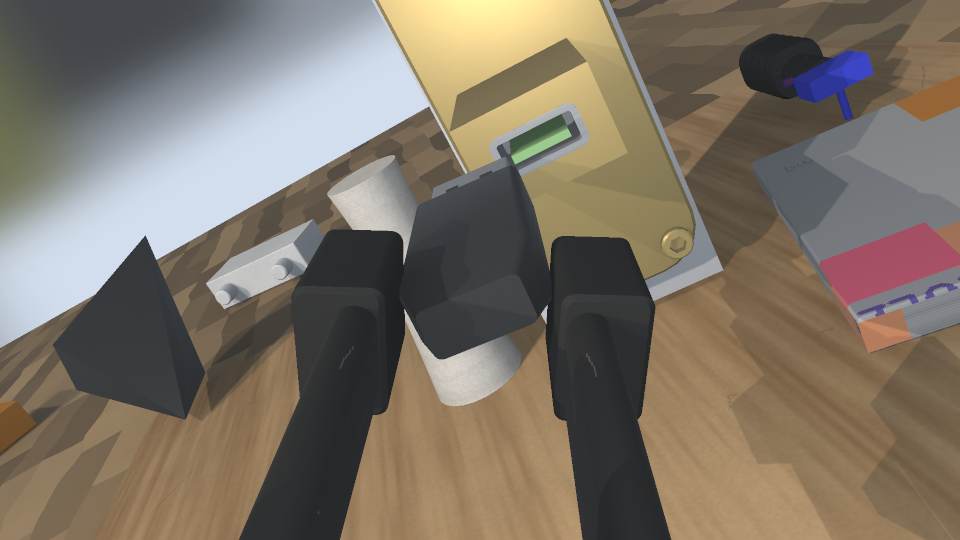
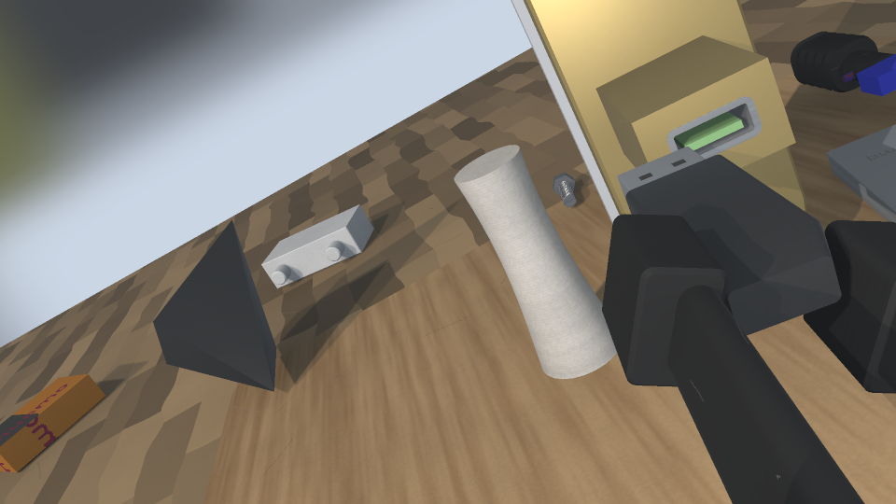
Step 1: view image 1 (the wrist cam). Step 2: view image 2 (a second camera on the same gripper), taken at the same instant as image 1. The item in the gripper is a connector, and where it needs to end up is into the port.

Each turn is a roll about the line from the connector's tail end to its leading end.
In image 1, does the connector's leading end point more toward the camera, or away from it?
away

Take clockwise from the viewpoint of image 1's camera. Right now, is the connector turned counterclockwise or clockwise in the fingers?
counterclockwise

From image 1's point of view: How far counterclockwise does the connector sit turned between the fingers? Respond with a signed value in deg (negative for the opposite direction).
+25
